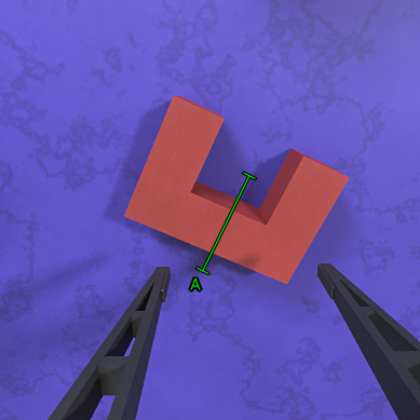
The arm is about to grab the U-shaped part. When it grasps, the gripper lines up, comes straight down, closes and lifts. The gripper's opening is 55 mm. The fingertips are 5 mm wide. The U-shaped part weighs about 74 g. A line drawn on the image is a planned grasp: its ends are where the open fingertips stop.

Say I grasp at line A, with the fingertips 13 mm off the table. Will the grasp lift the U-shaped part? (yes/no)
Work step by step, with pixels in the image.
Open fingertips: (202, 270) and (249, 175)
Way in: clear.
The fingers overlap it by 10 mm from their tips.
Width at the pads: 22 mm
Once gripped, the pads press on it head-on.
Weight: about 74 g
Center of mass: (229, 197), 14 mm horizontally from the middle of where it's gripped
The pads can hold that.
Answer: yes
